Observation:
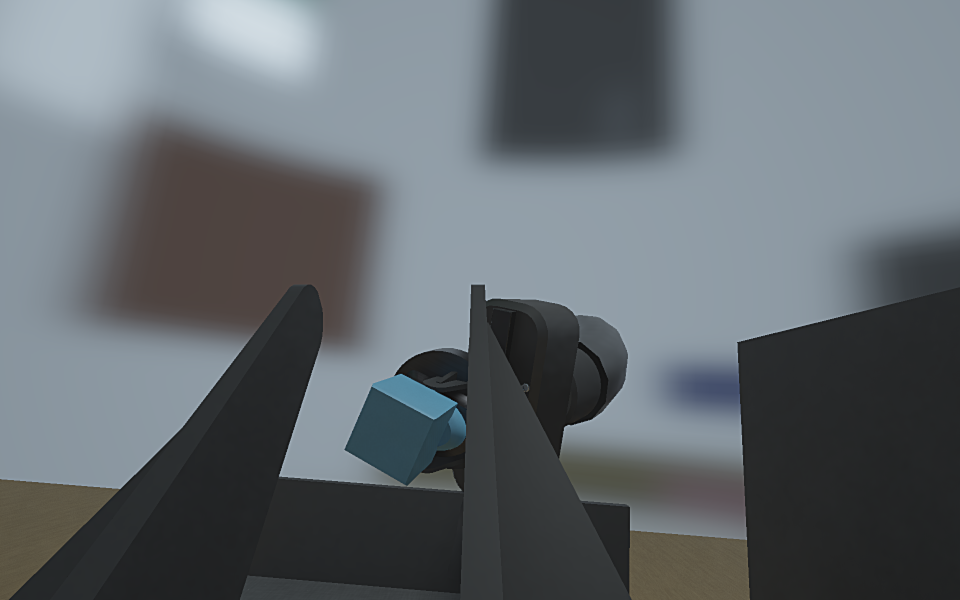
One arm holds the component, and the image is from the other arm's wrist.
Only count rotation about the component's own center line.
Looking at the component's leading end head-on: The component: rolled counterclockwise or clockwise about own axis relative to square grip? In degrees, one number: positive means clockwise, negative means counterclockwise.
15

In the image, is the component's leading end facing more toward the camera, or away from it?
toward

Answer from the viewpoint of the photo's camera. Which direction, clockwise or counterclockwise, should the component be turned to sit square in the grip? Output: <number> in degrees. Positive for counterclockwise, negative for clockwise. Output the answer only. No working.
15
